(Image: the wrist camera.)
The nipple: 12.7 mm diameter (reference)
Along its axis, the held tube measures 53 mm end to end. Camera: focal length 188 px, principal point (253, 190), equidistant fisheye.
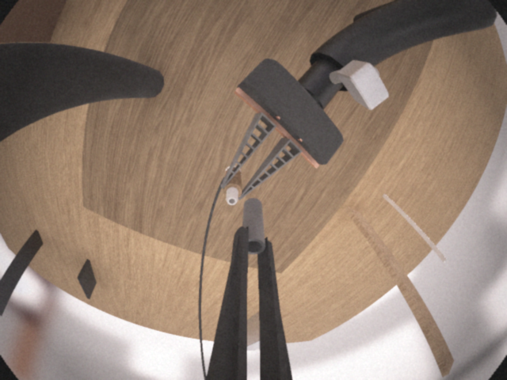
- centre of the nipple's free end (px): (231, 201)
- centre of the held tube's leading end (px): (252, 205)
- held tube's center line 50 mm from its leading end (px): (253, 244)
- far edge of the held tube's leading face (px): (252, 212)
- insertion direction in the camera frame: [-0.07, -0.54, 0.84]
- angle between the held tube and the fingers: 0 deg
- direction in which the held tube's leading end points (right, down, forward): [-0.01, -0.52, 0.86]
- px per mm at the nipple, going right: 1.0
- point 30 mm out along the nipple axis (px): (231, 221)
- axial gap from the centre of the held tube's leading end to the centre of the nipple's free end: 12 mm
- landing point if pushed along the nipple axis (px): (252, 198)
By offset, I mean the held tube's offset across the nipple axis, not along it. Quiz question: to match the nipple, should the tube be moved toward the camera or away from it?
Away from it
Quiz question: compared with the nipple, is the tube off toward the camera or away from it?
Toward it
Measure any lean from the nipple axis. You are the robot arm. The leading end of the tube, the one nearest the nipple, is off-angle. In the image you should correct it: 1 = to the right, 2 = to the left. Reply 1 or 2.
2
